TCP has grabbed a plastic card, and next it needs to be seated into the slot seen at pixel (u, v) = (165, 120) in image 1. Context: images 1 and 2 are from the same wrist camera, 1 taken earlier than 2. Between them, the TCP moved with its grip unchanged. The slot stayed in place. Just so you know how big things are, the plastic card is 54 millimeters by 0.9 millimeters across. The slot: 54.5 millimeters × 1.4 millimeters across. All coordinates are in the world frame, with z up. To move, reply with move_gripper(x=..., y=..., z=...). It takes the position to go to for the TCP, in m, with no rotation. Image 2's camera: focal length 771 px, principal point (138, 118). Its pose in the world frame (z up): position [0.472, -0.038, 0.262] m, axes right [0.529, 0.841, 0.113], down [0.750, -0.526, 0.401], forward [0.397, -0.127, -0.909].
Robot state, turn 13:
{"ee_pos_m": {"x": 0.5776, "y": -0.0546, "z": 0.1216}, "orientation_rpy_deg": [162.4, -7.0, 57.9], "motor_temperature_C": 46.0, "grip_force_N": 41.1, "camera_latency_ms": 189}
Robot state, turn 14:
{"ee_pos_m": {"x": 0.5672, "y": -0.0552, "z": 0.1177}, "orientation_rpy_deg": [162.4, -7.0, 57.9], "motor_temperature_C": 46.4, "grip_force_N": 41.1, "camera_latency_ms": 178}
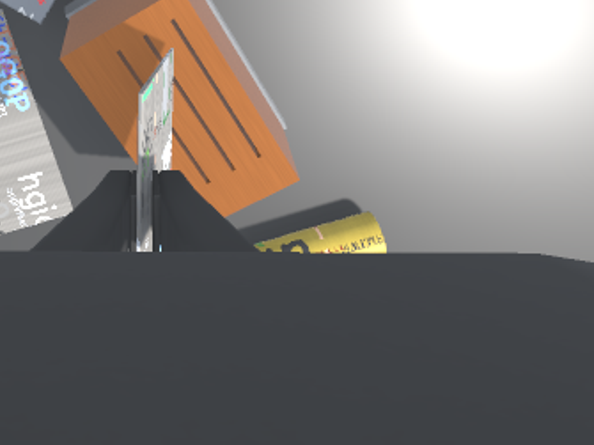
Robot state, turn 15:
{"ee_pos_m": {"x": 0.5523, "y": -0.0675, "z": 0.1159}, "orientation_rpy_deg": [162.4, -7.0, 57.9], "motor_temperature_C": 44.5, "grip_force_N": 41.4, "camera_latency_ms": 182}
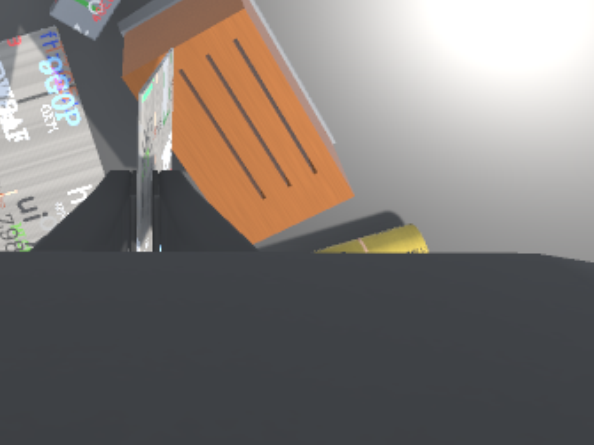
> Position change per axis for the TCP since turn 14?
{"x": -0.0149, "y": -0.0123, "z": -0.0018}

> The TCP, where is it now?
{"x": 0.5523, "y": -0.0675, "z": 0.1159}
